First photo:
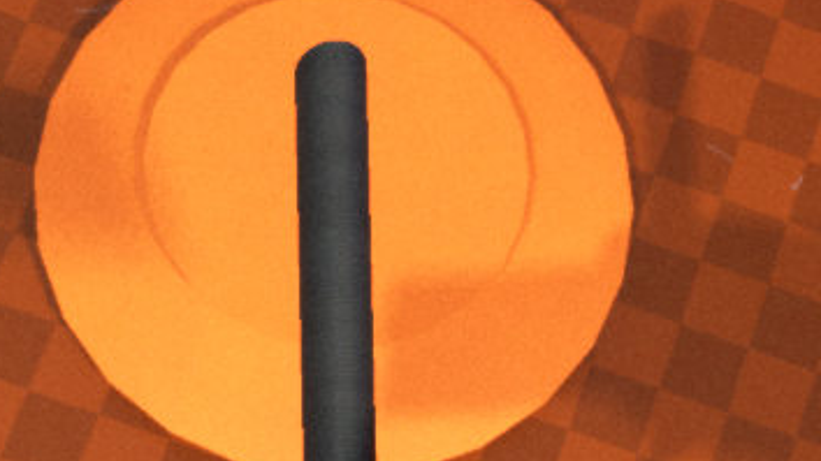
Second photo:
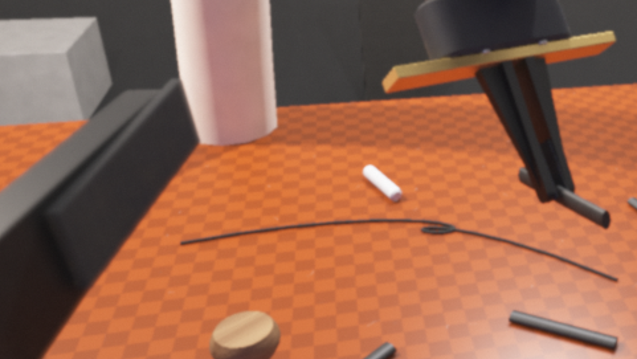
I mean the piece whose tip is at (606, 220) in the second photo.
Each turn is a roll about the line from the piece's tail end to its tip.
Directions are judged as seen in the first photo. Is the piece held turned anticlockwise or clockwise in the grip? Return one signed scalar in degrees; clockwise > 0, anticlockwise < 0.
8

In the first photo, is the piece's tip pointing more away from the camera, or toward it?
away
